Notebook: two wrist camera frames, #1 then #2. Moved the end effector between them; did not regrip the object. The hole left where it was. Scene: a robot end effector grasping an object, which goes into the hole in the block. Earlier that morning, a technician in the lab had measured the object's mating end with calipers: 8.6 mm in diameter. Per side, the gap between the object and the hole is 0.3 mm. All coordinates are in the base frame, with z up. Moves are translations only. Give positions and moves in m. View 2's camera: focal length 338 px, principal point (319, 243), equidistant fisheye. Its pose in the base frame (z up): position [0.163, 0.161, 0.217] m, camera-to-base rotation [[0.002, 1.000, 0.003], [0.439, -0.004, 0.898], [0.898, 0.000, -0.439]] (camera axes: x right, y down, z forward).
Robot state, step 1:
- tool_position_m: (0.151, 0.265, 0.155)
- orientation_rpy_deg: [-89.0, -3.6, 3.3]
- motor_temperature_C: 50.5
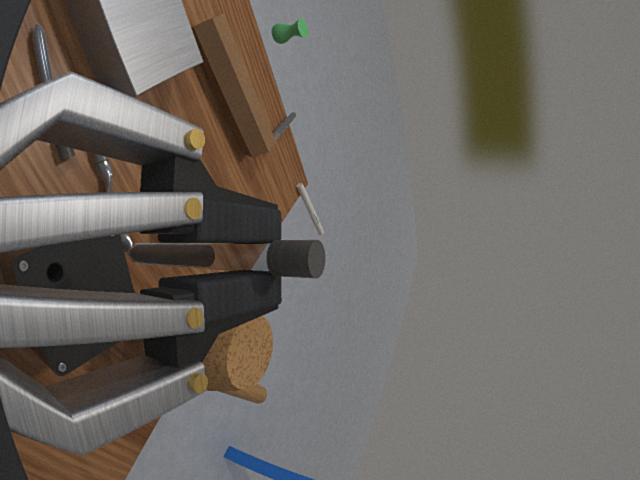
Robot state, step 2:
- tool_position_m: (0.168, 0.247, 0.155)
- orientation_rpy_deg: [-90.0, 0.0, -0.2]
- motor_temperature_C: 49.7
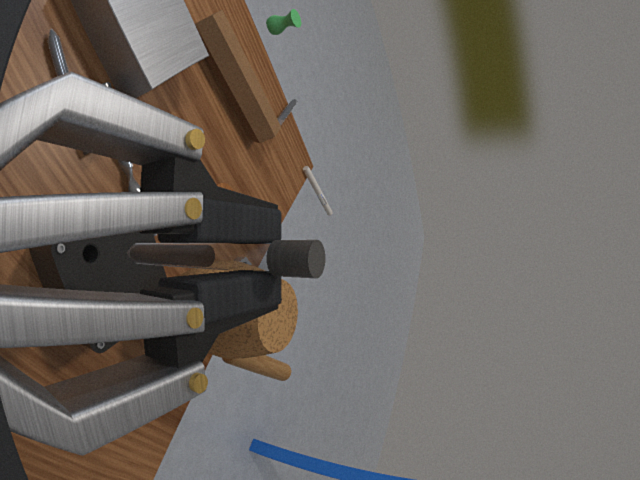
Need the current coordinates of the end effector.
(0.168, 0.247, 0.155)
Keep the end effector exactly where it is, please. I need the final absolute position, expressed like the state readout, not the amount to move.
(0.168, 0.247, 0.155)
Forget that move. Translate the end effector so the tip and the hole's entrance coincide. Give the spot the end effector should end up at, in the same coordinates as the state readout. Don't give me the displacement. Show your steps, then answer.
Now at (0.168, 0.247, 0.155)
Move by (0.001, 0.000, -0.040)
x: 0.168 + 0.001 = 0.169
y: 0.247 + 0.000 = 0.247
z: 0.155 - 0.040 = 0.115
Answer: (0.169, 0.247, 0.115)
